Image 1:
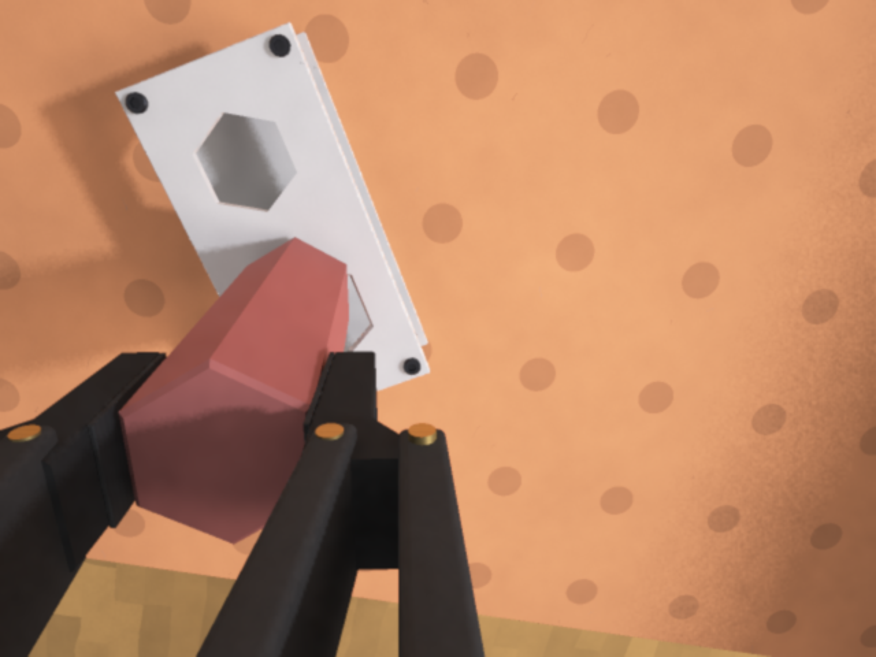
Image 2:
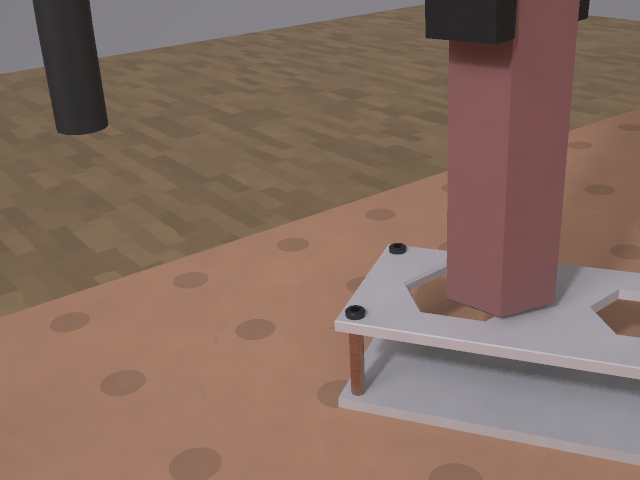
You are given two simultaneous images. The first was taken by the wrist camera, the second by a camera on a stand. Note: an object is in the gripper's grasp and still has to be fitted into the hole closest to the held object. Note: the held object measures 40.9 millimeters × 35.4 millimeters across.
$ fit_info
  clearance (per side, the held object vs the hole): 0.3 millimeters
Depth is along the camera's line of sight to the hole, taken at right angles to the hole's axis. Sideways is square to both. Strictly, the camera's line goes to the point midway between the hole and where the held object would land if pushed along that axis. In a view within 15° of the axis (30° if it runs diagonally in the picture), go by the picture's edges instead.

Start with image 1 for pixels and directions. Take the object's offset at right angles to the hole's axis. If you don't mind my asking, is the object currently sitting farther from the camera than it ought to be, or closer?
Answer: closer
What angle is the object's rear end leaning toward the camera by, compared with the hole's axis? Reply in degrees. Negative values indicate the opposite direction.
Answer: 1
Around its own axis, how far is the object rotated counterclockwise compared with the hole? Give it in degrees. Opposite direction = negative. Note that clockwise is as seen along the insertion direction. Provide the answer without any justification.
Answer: -20
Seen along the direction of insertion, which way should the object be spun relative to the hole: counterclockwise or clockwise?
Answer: It should be spun counterclockwise.
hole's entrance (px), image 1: [315, 317]
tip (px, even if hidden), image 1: [299, 291]
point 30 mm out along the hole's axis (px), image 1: [303, 347]
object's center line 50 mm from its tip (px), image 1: [277, 339]
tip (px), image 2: [499, 287]
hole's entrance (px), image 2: [463, 290]
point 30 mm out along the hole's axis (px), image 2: [466, 211]
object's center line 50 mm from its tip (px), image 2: [505, 151]
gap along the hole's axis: 2.2 mm
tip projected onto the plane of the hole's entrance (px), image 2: [499, 293]
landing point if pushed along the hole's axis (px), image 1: [300, 289]
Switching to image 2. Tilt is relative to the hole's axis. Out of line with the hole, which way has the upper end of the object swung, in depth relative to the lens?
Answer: Toward the lens
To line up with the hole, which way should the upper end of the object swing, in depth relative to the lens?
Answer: Away from the lens
